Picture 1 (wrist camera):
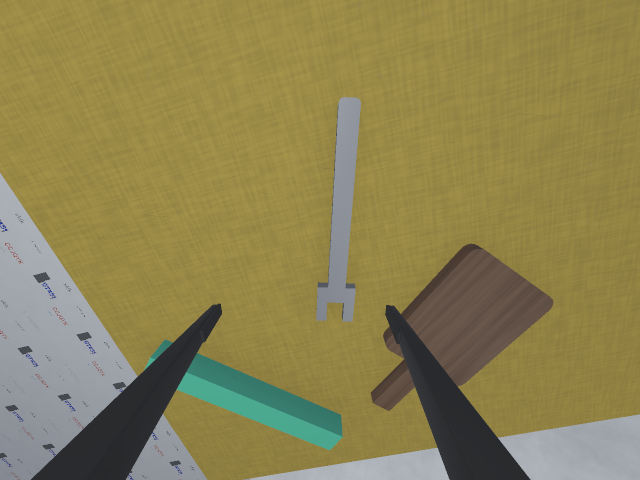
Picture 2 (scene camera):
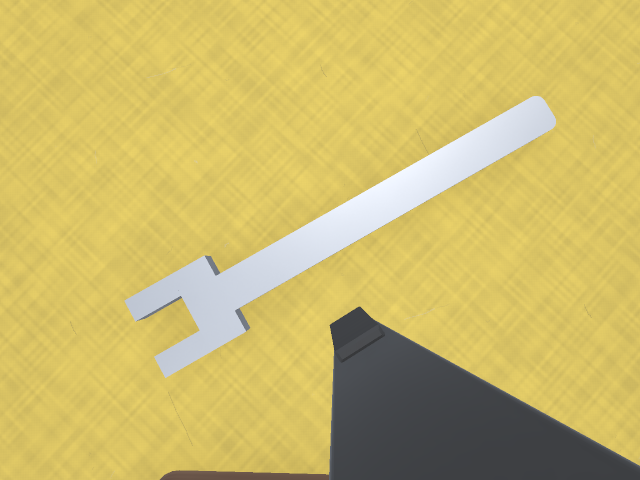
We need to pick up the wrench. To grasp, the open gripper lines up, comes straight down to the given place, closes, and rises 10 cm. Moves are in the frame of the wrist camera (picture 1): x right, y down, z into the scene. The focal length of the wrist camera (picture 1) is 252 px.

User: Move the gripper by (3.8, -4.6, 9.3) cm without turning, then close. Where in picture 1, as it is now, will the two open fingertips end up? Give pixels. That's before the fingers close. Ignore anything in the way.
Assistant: (296, 236) and (399, 237)

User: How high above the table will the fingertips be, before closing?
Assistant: 0.4 cm

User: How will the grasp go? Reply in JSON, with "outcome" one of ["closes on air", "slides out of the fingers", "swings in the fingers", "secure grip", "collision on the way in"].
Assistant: {"outcome": "secure grip"}

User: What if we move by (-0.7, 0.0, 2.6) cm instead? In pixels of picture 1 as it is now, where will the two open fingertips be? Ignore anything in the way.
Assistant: (226, 298) and (367, 299)

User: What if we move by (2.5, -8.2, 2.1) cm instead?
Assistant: (268, 183) and (413, 184)
